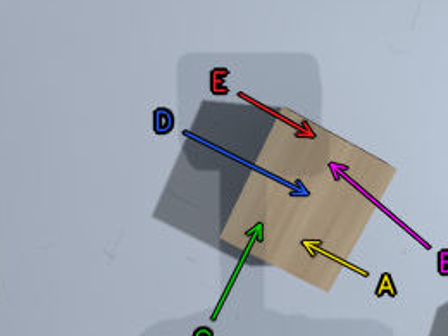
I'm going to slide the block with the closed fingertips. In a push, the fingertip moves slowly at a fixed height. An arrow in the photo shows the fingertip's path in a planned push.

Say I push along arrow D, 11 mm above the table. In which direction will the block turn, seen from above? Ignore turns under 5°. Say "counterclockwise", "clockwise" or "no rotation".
no rotation
